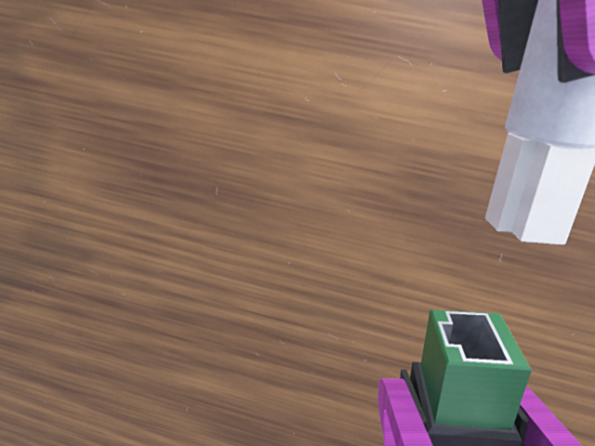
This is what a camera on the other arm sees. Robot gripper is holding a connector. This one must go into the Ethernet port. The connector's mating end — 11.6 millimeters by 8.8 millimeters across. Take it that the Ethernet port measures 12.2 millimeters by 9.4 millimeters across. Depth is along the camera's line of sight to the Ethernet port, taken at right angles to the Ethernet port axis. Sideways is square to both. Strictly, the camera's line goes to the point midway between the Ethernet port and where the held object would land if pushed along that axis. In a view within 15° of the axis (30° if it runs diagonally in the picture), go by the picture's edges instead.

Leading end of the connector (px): (524, 228)
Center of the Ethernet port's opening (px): (476, 335)
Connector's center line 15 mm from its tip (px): (552, 137)
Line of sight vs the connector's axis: 71 degrees
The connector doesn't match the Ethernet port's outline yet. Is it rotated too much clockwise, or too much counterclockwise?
It's rotated too much counterclockwise.
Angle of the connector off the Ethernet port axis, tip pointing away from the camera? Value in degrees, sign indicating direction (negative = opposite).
-5
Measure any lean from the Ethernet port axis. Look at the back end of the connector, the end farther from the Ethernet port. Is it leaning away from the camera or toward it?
Away
